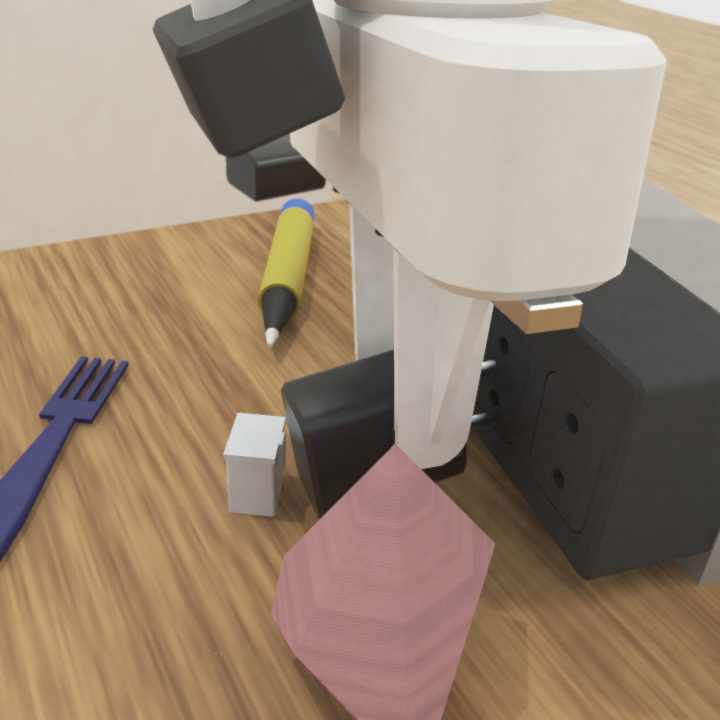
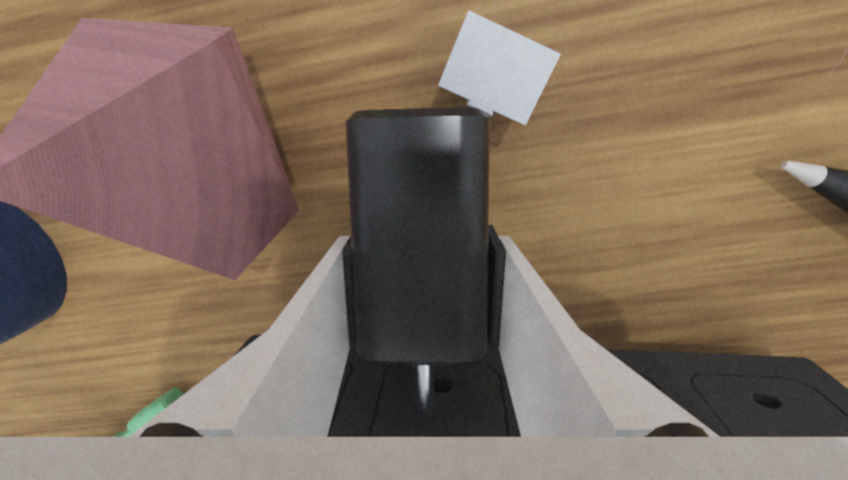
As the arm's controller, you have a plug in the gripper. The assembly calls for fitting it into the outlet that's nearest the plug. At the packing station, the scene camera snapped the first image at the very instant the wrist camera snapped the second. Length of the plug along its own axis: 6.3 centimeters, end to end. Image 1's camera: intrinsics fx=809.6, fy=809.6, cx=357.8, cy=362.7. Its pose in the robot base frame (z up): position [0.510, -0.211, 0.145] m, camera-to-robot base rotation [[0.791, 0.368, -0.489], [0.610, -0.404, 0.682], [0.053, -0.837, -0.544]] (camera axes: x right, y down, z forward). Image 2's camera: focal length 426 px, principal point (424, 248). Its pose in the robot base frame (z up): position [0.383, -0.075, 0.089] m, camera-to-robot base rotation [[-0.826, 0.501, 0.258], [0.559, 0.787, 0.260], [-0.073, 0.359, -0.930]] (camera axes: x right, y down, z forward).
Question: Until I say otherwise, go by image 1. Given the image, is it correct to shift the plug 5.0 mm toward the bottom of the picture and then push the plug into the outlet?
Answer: No. That move goes the wrong way. Tilt the plug's back end 9° toward the top of the picture and 5° nearer to the camera, pivoting on its tip. Move the plug 5.0 mm toward the top of the picture. Then push it straight in.
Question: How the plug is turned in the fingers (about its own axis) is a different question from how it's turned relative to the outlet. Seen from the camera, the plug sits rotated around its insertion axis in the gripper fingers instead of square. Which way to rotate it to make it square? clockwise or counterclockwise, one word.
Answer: counterclockwise
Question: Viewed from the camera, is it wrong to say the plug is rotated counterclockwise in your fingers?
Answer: Yes
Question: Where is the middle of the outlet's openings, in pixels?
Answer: (498, 373)
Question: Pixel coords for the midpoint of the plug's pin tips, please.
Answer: (495, 390)
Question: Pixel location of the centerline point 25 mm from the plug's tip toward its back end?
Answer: (420, 414)
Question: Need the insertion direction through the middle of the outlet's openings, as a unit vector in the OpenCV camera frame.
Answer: [0.95, -0.13, 0.29]
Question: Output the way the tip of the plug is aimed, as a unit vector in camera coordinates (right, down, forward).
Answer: [0.93, -0.28, 0.22]
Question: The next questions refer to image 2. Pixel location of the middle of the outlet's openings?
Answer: (440, 410)
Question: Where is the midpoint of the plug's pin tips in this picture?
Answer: (427, 392)
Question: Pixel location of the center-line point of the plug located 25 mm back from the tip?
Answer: (425, 291)
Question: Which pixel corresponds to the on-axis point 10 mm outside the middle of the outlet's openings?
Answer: (440, 375)
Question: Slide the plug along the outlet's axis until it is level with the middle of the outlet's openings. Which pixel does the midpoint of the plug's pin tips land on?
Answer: (427, 399)
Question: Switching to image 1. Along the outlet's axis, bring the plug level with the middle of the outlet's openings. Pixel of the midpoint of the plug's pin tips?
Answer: (501, 389)
